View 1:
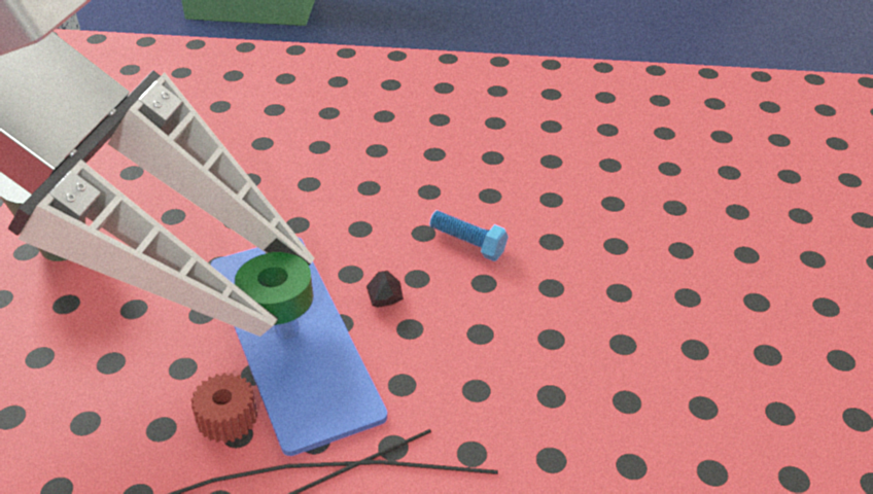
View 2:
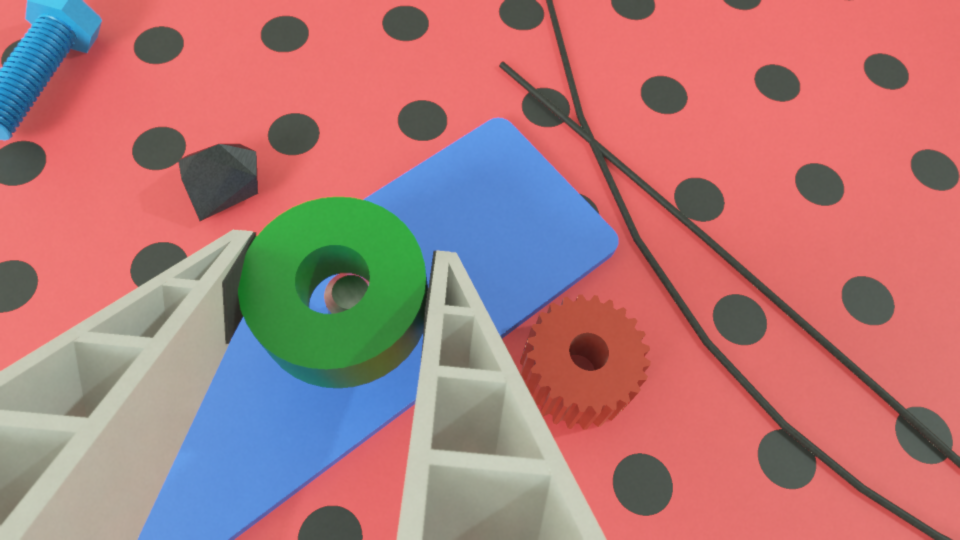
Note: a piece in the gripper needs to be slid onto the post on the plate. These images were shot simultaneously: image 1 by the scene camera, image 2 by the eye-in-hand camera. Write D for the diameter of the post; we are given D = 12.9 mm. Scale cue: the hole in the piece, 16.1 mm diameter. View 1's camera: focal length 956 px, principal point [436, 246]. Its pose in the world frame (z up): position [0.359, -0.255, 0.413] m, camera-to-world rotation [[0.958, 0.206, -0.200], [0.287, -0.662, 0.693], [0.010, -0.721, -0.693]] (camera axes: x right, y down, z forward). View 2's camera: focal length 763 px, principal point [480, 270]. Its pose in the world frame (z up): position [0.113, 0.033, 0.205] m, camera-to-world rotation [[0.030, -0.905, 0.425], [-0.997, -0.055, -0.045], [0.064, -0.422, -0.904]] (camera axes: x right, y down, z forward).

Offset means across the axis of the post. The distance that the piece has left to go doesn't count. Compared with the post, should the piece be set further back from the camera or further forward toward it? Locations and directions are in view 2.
Further back

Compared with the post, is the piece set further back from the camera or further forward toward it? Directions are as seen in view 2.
Further forward

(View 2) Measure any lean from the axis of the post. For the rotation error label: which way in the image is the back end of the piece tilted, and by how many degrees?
Left, 3°

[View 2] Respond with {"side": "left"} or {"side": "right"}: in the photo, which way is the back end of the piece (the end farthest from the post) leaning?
{"side": "left"}

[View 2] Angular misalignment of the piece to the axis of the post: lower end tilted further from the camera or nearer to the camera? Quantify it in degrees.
1° further
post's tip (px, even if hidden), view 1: [283, 305]
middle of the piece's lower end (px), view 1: [276, 299]
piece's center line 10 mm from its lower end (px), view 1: [274, 285]
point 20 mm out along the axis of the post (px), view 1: [279, 279]
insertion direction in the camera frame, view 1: [-0.01, 0.72, 0.69]
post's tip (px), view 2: [350, 291]
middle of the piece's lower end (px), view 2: [343, 304]
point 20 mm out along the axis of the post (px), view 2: [342, 254]
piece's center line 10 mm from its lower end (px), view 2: [336, 288]
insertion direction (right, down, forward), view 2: [-0.06, 0.42, 0.90]
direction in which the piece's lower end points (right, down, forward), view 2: [-0.01, 0.39, 0.92]
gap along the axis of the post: 2.4 mm
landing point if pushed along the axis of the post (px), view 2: [344, 308]
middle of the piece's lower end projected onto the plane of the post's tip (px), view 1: [276, 302]

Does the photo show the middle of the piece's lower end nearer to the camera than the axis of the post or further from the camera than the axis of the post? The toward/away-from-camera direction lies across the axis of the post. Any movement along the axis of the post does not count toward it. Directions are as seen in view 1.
further

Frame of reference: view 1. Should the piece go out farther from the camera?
No
